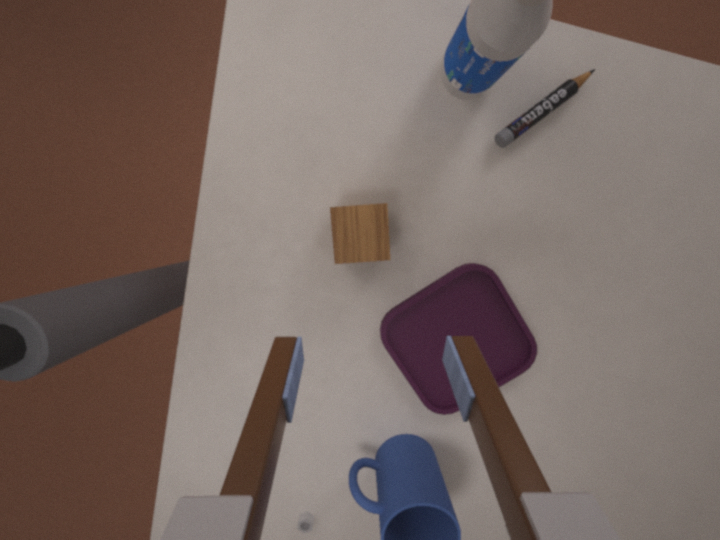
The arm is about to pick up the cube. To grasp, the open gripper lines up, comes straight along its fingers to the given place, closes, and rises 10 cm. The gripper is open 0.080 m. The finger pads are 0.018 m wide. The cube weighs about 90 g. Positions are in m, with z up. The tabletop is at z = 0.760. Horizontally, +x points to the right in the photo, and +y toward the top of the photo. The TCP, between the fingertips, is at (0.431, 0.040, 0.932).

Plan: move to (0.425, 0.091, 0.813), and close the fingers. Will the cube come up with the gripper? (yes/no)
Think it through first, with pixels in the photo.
Open fingertips: (317, 242) and (402, 242)
Their height above the table: 0.053 m
Way in: clear.
The fingers overlap it by 0.004 m from their tips.
Width at the pads: 0.053 m
Once gripped, the pads press on it about 5° from head-on.
Weight: about 90 g
Center of mass: (360, 233)
The pads can hold that.
Answer: yes

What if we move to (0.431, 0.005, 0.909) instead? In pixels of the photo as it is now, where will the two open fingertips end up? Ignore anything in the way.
(311, 383) and (431, 383)

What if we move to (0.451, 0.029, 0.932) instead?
(338, 365) and (477, 364)

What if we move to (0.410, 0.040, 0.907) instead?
(278, 332) and (401, 331)

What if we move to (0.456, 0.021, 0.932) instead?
(347, 378) and (486, 377)
